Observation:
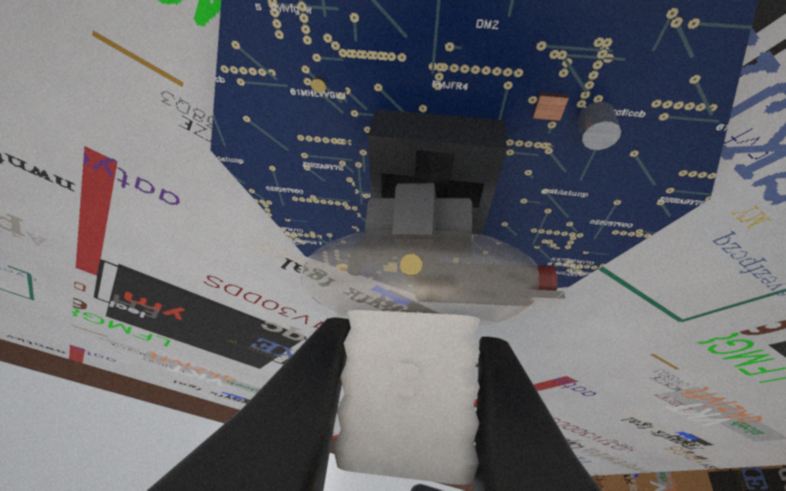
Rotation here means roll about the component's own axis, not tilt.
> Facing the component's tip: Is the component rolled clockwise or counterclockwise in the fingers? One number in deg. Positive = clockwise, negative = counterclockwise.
+7.0
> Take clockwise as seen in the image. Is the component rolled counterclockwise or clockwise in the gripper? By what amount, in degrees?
Counterclockwise, 7.0 degrees
